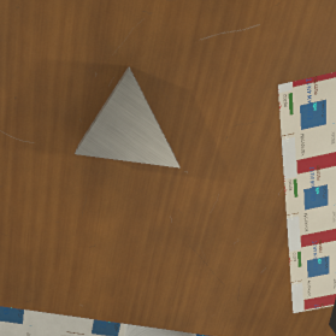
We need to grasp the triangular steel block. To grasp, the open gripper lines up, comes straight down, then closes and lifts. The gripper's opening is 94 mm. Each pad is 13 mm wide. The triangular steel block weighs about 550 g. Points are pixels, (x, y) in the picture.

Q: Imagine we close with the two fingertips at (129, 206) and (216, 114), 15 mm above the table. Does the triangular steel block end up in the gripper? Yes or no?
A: No
